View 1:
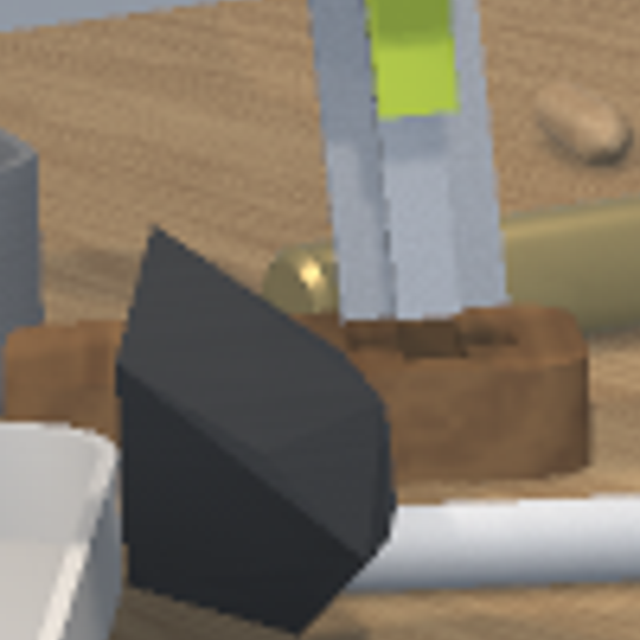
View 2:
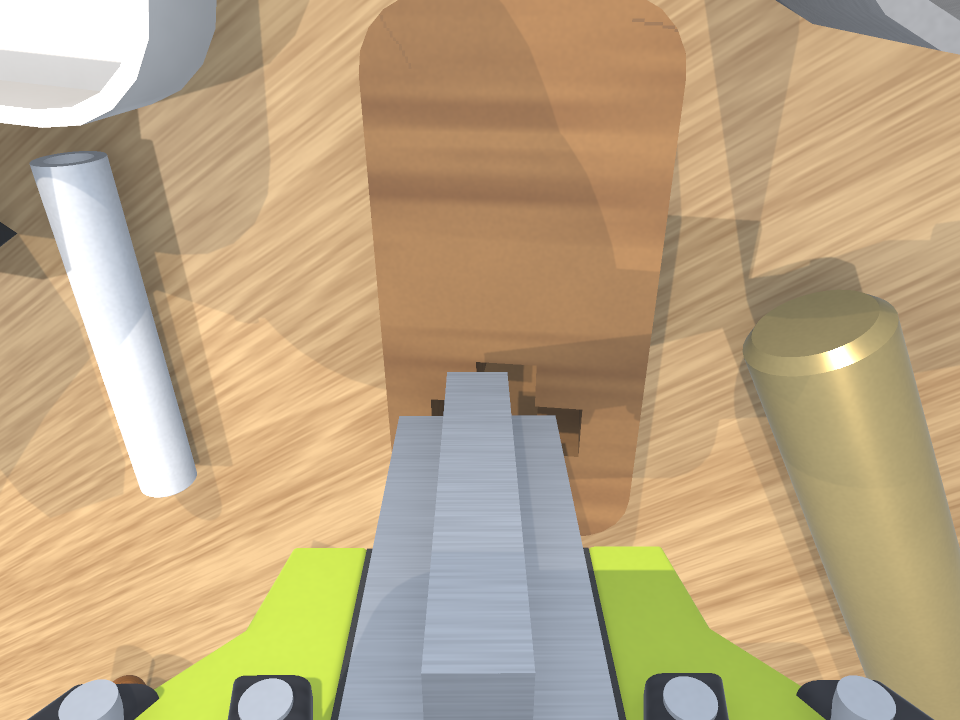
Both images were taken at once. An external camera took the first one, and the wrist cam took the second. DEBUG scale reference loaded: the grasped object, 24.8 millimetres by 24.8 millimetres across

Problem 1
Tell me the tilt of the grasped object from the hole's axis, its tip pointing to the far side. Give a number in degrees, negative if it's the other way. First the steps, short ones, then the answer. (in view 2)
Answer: Tip at [477, 440]
30 mm back along its center line: [477, 573]
If it were straight, that would be at [444, 584]
The difference has a component of 15.3 px to the near side
At about 5.7 px/mm, that's 15.3 / 5.7 = 2.7 mm
Its tail end leans asin(2.7 / 30) = 5° that way, so its tip points to the far side
So: 5

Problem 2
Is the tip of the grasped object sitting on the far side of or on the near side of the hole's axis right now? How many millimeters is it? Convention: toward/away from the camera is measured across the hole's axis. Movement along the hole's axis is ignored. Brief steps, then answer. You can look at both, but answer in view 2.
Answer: View 2: tip at [477, 440], hole at [505, 428]
View 1: tip at [424, 310], hole at [430, 340]
Let g be the gap along the axis, d the offset away from view 2's camera, and s the offset to the right in view 2
s ≈ -4.1 mm
In view 2 it looks 2.7 mm out along the axis: 0.58 g + 0.81 d + 0.02 s = 2.7
In view 1 it looks 4.5 mm out along the axis: 0.97 g - 0.02 d + 0.23 s = 4.5
Solving: g = 5.6 mm, d = -0.6 mm
So: Near side, 0.6 mm

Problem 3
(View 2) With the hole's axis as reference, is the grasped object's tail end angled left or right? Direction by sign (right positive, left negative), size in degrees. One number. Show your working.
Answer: Tip at [477, 440]
30 mm back along its center line: [477, 573]
If it were straight, that would be at [444, 584]
The difference has a component of 30.7 px right
At about 8.16 px/mm, that's 30.7 / 8.16 = 3.8 mm
Its tail end leans asin(3.8 / 30) = 7° that way, so its tip points left
So: 7

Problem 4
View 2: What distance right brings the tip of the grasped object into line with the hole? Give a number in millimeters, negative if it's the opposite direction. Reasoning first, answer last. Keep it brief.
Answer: Tip at [477, 440], hole at [505, 428]
Gap along the axis ≈ 5.6 mm
Pushed straight in, it lands at [481, 421]
Its miss has a component of 24.2 px left
Scale that way ≈ 5.92 px/mm
Offset = 24.2 / 5.92 = 4.1 mm
So: 4.1

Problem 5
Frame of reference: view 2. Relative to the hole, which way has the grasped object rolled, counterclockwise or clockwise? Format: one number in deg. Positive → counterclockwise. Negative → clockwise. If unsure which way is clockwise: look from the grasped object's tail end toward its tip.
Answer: 0
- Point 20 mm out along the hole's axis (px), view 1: [427, 211]
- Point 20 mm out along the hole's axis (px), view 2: [491, 508]
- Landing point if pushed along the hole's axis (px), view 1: [425, 346]

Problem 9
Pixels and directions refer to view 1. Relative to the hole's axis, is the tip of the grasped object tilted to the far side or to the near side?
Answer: Near side
